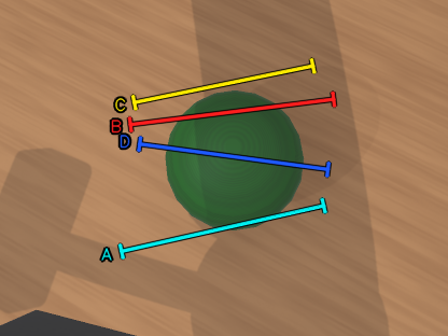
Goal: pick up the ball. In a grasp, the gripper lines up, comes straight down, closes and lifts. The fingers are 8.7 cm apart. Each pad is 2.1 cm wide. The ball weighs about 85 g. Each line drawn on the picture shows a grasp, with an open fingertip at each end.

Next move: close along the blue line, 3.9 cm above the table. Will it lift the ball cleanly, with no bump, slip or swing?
Yes
